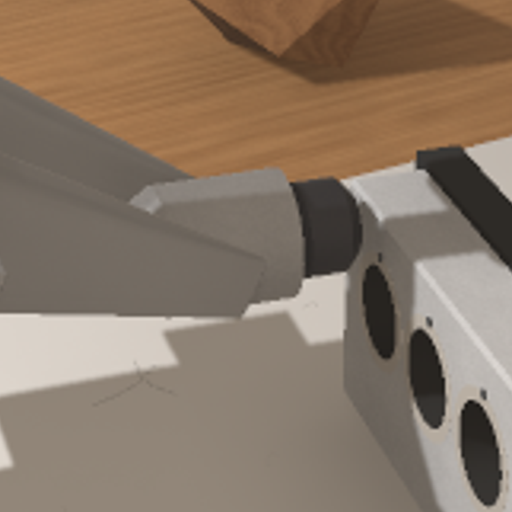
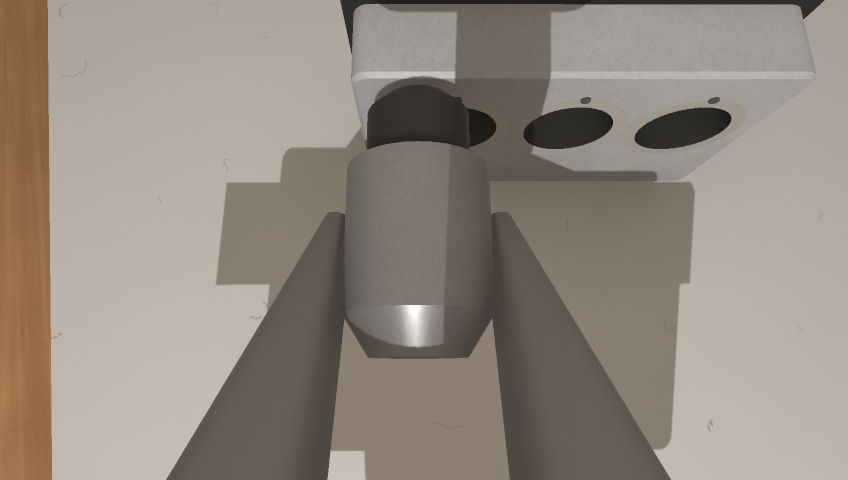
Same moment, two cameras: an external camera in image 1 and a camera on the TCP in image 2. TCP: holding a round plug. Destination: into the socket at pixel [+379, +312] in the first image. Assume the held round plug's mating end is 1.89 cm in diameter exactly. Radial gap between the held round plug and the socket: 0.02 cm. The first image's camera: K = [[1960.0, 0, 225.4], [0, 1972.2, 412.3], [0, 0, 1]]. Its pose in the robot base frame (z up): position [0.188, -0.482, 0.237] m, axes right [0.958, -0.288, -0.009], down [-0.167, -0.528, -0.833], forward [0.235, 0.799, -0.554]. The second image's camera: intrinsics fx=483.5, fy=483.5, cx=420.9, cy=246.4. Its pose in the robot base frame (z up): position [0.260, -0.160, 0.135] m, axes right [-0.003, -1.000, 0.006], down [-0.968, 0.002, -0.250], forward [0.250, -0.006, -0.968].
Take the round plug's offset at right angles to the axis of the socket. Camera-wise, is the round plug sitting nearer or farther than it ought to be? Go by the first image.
nearer
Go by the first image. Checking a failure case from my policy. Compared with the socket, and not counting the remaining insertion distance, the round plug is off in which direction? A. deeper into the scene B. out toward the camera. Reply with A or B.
B
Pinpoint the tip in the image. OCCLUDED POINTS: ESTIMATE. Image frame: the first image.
(350, 222)
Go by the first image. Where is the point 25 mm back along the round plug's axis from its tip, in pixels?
(229, 241)
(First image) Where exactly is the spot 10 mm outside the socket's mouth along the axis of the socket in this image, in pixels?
(331, 320)
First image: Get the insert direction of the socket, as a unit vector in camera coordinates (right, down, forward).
[0.96, -0.17, 0.24]
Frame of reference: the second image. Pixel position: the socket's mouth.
(452, 130)
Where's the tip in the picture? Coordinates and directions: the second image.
(418, 104)
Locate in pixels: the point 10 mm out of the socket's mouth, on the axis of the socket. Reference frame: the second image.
(453, 171)
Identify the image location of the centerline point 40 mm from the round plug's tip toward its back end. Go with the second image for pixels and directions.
(418, 317)
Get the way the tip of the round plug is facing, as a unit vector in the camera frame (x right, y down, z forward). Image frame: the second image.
[0.00, -0.97, 0.25]
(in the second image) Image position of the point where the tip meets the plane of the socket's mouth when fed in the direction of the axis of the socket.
(418, 87)
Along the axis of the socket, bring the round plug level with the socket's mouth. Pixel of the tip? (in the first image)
(368, 219)
